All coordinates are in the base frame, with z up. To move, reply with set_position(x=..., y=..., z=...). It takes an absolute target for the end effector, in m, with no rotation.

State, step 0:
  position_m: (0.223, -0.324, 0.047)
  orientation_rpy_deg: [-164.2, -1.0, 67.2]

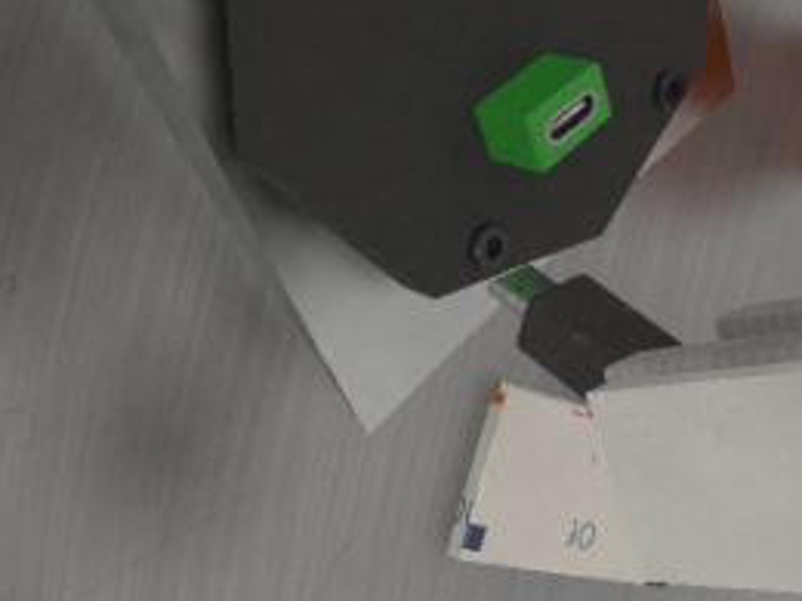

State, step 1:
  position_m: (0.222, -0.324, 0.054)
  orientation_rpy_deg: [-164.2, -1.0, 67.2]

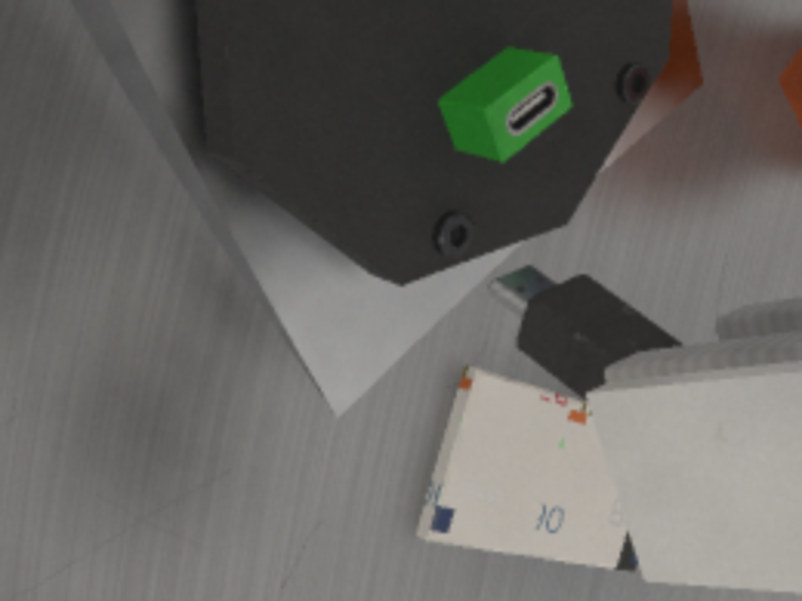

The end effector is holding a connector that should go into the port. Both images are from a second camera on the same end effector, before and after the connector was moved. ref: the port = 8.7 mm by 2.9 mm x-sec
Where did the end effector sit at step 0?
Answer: (0.223, -0.324, 0.047)
